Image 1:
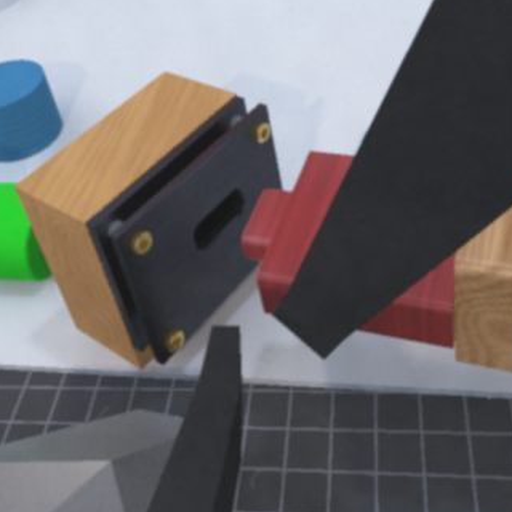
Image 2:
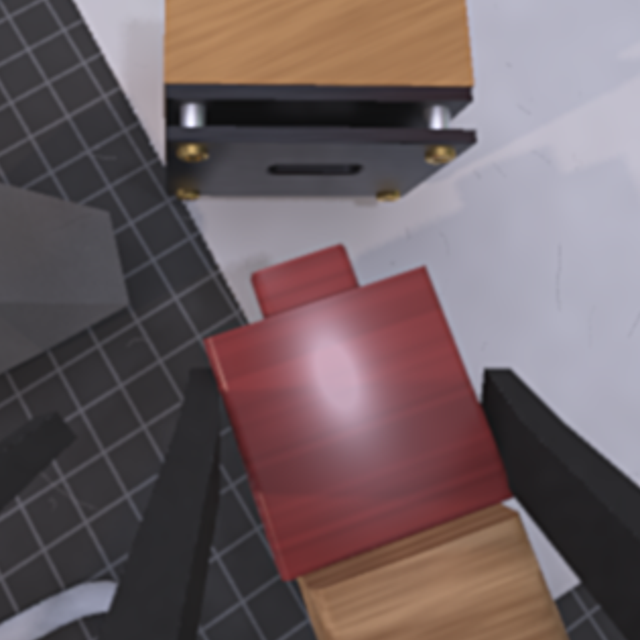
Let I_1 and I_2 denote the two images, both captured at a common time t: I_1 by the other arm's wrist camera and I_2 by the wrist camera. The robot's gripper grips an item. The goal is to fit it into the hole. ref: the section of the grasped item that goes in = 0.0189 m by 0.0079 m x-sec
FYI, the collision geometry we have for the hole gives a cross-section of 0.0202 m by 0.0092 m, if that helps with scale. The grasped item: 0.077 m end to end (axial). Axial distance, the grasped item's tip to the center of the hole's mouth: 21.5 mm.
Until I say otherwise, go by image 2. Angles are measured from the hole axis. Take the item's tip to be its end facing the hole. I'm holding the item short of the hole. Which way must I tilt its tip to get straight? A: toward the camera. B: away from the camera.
B
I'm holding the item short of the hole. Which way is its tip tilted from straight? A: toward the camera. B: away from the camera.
A
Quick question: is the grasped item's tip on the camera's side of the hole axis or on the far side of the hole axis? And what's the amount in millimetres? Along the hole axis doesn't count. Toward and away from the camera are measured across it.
camera's side, 16.4 mm
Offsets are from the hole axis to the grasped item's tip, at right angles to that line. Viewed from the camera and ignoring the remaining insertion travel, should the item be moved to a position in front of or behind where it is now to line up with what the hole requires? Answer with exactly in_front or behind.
behind
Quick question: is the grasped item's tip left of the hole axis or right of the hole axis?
left
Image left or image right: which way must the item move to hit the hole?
Image right
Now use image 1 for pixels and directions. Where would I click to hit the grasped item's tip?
(255, 222)
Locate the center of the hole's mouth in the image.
(220, 219)
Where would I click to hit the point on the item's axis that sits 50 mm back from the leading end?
(466, 253)
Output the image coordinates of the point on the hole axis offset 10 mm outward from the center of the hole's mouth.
(248, 232)
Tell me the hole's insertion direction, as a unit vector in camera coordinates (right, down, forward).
[-0.76, -0.25, 0.60]
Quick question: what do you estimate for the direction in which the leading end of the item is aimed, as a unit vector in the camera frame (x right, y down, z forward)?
[-0.92, -0.08, 0.39]
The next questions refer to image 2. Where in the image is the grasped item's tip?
(295, 259)
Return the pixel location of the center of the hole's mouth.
(315, 169)
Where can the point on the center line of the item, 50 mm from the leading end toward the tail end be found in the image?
(392, 529)
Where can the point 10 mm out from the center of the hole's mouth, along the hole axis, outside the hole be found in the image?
(317, 215)
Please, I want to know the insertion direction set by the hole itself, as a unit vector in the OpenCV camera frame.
[0.00, -0.97, 0.26]
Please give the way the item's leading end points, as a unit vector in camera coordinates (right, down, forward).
[-0.31, -0.92, 0.22]
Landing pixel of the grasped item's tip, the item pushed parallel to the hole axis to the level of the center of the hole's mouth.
(292, 150)
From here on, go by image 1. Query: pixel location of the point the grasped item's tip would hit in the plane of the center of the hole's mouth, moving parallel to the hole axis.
(191, 194)
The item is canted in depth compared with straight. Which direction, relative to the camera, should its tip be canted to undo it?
Away from the camera
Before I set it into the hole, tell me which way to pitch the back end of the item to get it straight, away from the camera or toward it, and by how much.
Toward the camera by 12°
